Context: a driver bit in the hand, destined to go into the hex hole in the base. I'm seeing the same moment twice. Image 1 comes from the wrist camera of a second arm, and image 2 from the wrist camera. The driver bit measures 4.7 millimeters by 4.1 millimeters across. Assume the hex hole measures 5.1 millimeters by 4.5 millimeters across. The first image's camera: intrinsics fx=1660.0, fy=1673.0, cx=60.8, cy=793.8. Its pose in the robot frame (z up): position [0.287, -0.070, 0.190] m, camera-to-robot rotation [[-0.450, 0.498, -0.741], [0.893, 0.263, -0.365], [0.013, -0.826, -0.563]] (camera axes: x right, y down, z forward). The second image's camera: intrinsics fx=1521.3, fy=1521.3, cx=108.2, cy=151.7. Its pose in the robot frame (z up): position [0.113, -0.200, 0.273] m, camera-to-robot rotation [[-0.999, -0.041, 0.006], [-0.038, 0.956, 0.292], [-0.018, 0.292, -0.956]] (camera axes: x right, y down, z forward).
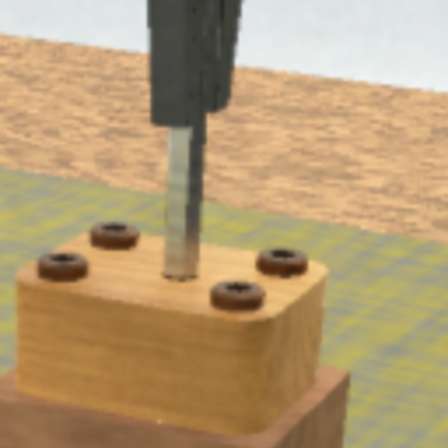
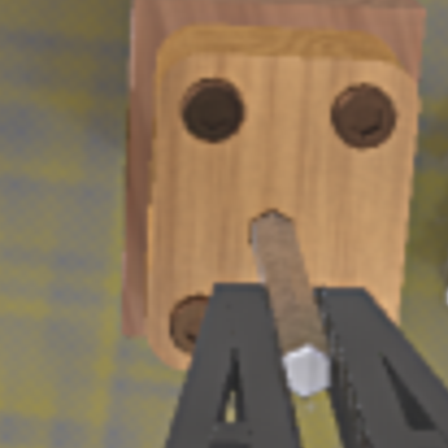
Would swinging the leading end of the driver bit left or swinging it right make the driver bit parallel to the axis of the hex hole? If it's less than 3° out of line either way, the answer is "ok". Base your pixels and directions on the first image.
ok
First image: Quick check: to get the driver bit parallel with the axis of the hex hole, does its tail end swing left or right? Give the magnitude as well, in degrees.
0°
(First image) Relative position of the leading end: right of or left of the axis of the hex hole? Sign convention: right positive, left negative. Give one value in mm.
0
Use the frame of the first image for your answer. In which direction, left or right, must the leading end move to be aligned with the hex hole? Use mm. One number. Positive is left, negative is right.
0
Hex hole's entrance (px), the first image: [180, 275]
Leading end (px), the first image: [180, 274]
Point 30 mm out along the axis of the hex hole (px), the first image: [194, 6]
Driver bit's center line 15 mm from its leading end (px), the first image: [186, 145]
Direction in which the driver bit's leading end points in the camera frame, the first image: [-0.01, 0.83, 0.56]
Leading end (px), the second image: [271, 233]
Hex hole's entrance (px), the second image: [271, 232]
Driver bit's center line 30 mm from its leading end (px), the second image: [302, 357]
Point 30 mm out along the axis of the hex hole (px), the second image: [302, 356]
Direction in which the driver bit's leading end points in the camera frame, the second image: [0.02, -0.29, 0.96]
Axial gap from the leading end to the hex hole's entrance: 0 mm
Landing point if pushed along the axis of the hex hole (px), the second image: [271, 232]
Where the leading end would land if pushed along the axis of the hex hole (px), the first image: [180, 275]
